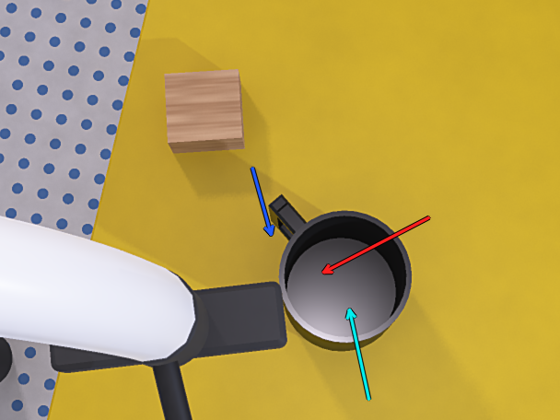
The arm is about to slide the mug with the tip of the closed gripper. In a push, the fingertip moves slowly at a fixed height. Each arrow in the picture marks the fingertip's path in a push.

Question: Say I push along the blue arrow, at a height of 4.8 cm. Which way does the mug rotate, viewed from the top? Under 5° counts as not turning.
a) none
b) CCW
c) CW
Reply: b

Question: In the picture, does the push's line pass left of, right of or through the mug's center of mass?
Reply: Left of it

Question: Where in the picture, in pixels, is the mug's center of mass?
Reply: [337, 279]

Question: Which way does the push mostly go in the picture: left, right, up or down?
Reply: down

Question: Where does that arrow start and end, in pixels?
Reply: From [252, 168] to [271, 234]
